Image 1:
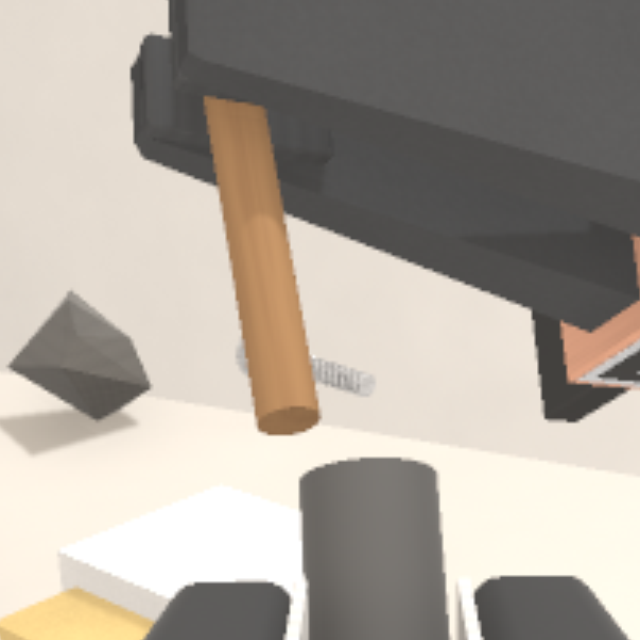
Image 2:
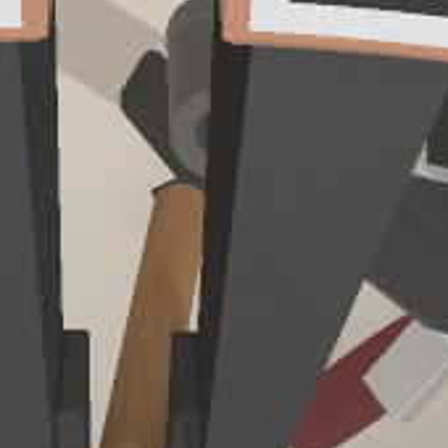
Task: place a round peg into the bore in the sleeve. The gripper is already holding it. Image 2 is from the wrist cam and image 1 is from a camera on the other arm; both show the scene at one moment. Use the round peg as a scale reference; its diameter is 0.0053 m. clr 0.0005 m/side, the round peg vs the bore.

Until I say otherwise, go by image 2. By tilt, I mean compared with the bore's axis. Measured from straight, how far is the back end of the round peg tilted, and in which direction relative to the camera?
2.7°, away from the camera

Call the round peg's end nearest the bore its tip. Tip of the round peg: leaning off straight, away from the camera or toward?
Toward

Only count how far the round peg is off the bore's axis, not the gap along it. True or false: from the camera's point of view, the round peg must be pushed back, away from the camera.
False

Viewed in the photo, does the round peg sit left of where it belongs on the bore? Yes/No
Yes

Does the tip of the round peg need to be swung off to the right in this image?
No.

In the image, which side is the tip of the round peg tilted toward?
Right
